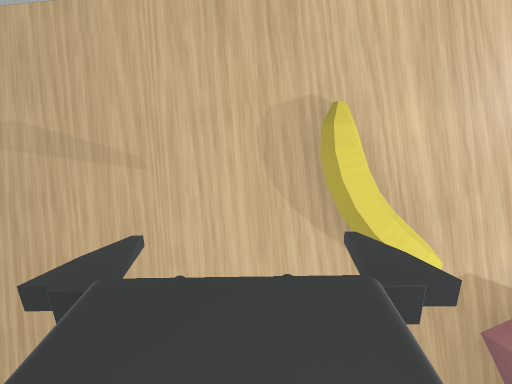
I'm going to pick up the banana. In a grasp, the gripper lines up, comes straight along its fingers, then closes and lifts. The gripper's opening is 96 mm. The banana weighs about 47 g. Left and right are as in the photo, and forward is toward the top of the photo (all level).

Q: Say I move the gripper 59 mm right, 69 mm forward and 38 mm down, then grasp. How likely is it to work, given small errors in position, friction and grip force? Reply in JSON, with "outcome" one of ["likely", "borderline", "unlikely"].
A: {"outcome": "borderline"}
